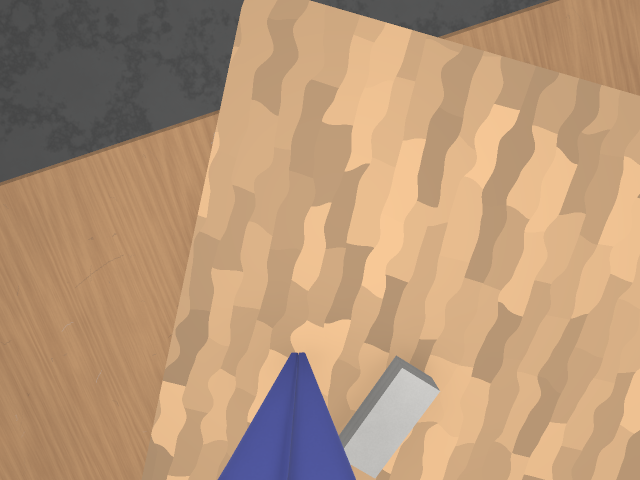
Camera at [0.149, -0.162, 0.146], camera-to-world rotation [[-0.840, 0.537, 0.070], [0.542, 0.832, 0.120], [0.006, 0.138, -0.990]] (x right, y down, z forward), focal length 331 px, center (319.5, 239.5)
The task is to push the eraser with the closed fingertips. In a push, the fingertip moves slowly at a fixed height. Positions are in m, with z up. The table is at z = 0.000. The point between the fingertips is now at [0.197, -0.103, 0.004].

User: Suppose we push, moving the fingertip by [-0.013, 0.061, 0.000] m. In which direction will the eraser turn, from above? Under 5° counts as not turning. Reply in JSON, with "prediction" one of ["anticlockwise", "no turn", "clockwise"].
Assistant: {"prediction": "anticlockwise"}

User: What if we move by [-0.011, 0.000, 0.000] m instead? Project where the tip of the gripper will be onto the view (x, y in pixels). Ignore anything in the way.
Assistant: [318, 350]

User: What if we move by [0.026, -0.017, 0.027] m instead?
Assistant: [211, 399]
